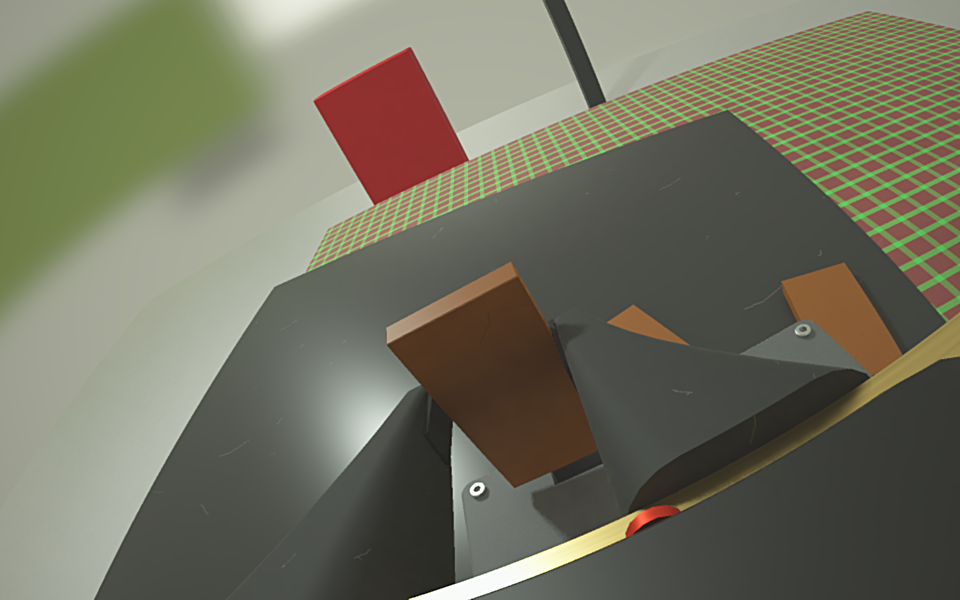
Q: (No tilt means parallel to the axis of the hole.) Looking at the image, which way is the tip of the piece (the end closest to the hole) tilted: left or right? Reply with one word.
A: right
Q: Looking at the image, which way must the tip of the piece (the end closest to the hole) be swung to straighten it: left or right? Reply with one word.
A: left
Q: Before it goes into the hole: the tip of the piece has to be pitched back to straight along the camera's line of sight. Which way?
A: Toward the lens
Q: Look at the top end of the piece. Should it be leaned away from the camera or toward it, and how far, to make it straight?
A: Away from the camera, 6 degrees
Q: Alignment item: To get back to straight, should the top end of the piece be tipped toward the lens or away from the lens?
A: The top end should be tipped 6° away from the lens.
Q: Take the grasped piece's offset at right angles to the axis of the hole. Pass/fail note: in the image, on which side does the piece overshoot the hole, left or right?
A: Left
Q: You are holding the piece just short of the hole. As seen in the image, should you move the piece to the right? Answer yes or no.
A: Yes
